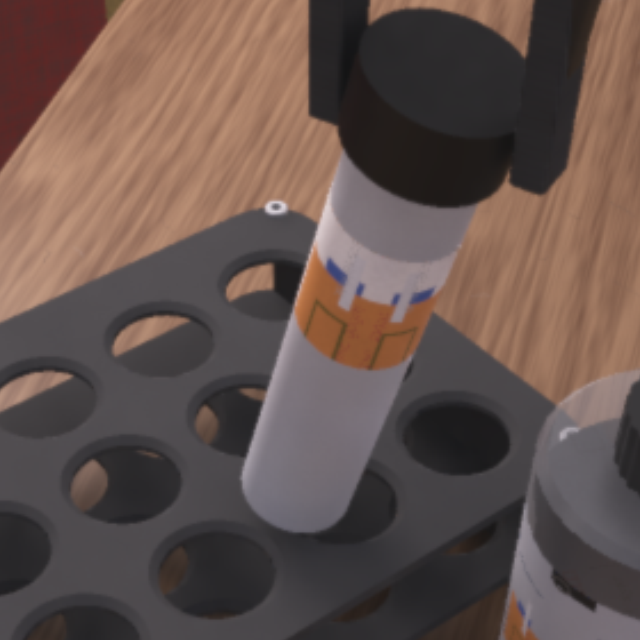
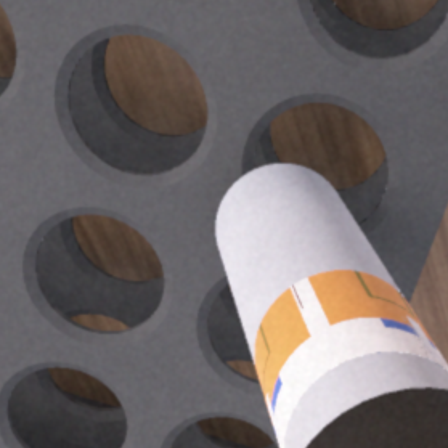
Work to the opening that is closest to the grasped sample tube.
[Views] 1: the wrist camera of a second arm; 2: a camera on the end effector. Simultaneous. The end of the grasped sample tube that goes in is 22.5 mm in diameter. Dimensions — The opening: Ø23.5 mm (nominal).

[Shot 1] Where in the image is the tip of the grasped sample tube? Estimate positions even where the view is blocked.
[294, 490]
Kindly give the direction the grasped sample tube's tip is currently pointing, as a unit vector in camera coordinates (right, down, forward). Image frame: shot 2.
[-0.25, -0.50, 0.83]
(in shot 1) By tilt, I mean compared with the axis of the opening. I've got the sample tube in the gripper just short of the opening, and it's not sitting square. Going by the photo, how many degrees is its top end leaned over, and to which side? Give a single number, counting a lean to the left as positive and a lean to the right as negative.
-13°
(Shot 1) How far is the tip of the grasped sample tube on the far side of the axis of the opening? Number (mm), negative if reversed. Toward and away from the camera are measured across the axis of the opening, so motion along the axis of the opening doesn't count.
-3.2
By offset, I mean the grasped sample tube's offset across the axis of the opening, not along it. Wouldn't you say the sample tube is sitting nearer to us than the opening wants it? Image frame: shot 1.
Yes
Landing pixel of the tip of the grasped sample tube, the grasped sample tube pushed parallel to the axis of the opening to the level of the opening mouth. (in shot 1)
[294, 508]
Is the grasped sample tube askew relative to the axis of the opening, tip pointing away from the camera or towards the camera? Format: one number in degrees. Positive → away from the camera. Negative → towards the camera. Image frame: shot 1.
8
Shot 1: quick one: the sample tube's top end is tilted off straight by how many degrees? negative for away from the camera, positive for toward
+8°
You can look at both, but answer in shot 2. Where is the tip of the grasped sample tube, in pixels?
[280, 226]
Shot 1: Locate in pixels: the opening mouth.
[341, 498]
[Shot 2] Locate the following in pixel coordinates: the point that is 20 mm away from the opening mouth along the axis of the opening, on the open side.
[310, 212]
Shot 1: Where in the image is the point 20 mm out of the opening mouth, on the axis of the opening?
[345, 425]
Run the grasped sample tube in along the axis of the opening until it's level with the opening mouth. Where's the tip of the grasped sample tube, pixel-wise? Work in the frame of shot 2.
[283, 216]
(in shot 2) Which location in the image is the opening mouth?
[320, 173]
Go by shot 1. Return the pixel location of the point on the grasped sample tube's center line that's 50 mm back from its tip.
[359, 316]
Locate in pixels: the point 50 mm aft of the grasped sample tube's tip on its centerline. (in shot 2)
[338, 350]
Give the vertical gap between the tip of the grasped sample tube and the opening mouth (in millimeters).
5.2 mm
